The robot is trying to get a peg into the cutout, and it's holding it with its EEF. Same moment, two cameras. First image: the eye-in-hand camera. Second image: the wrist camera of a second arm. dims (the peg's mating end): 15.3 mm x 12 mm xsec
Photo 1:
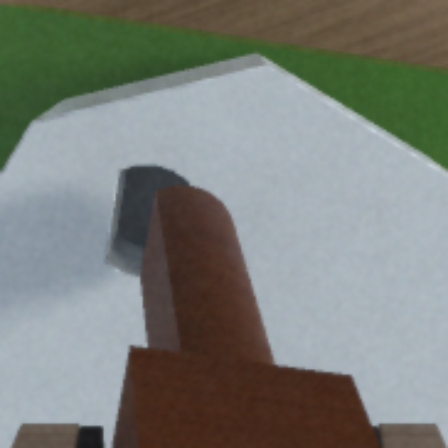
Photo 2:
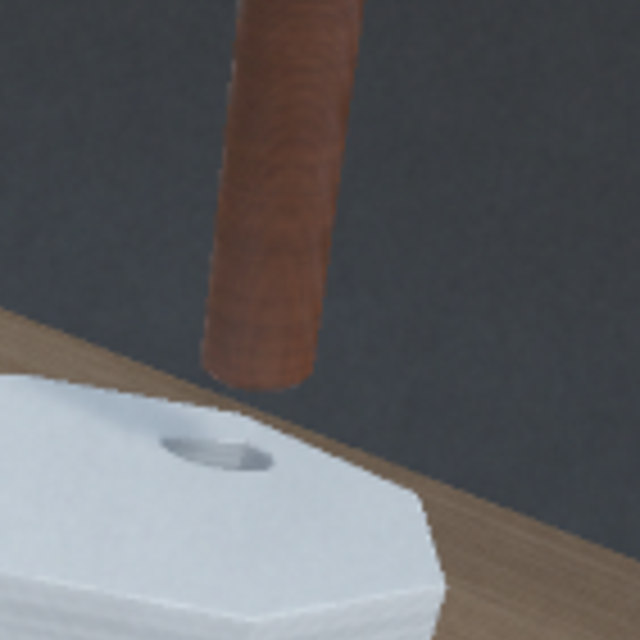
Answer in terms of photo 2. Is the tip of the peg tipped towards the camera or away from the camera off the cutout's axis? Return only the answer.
away
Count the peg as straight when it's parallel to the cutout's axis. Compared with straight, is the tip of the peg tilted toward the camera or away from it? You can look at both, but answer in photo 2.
The tip is tilted 10° away from the camera.
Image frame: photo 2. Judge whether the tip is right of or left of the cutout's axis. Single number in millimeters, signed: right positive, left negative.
2.7
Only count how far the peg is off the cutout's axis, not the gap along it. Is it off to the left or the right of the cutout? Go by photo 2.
right
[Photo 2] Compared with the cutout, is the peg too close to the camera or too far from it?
Too close
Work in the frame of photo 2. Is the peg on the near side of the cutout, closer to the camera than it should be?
Yes
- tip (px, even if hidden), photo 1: [179, 236]
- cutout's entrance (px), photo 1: [146, 221]
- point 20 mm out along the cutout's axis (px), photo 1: [140, 241]
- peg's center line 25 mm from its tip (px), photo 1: [191, 302]
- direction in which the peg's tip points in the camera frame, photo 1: [-0.09, -0.20, 0.98]
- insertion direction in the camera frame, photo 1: [-0.01, -0.02, 1.00]
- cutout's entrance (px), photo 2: [217, 450]
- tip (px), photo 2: [256, 371]
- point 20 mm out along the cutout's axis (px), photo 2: [248, 315]
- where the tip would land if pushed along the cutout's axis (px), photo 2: [234, 463]
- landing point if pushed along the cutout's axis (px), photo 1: [180, 222]
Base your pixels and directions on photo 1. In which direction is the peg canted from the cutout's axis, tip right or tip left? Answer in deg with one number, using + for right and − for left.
-4
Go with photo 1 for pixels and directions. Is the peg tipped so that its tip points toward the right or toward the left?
Its tip points toward the left.
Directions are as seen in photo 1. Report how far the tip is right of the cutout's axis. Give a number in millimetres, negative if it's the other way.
5.0
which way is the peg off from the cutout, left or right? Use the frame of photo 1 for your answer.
right
